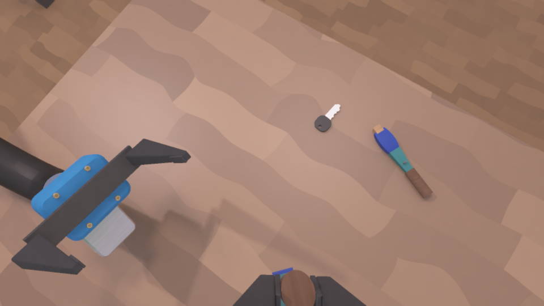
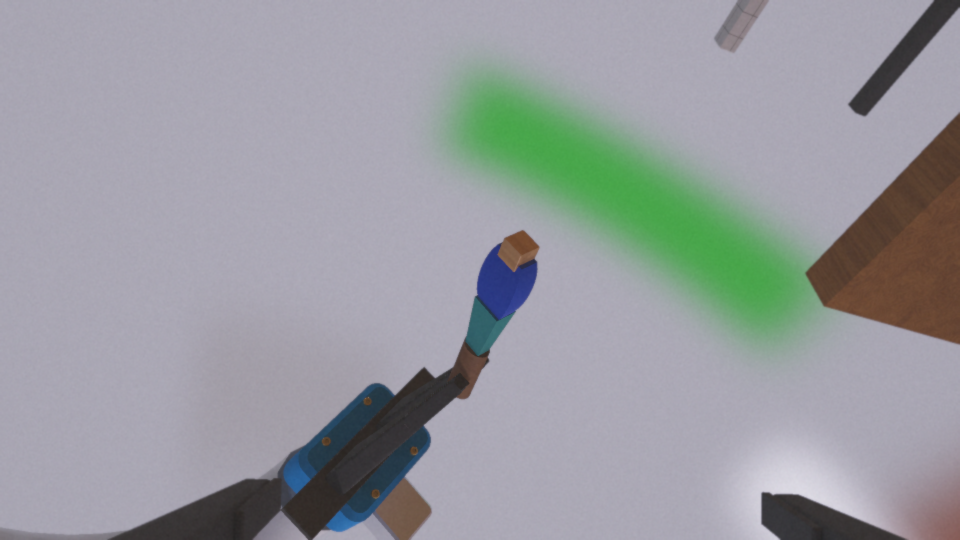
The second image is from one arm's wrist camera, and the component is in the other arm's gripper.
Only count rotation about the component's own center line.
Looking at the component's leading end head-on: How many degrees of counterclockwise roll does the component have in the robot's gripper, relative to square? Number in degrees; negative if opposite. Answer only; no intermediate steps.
-15.9
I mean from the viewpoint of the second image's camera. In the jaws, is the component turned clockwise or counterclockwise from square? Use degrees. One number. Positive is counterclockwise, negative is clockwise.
-15.9
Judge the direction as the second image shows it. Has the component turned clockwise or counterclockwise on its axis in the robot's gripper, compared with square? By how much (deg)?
Clockwise, 15.9°
